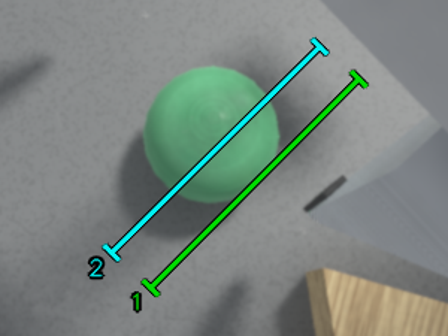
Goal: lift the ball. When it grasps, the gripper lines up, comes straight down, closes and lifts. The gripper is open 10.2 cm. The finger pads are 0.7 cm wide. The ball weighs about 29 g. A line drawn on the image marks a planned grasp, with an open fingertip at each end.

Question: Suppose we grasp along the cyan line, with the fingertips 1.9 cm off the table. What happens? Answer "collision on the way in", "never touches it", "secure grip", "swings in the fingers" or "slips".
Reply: secure grip
